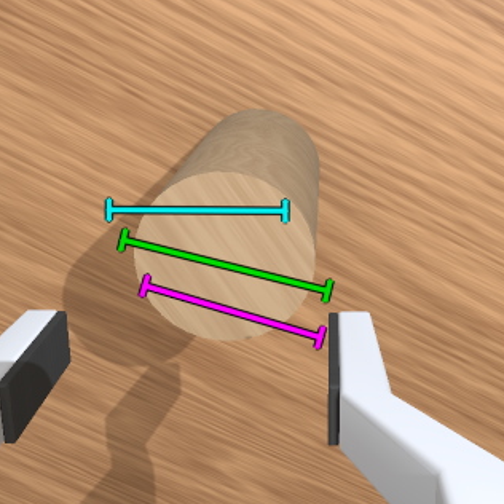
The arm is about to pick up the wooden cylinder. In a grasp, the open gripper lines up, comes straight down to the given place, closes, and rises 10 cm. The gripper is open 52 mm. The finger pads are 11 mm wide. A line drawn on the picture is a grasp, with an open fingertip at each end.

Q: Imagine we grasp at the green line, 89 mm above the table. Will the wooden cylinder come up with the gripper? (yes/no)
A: no
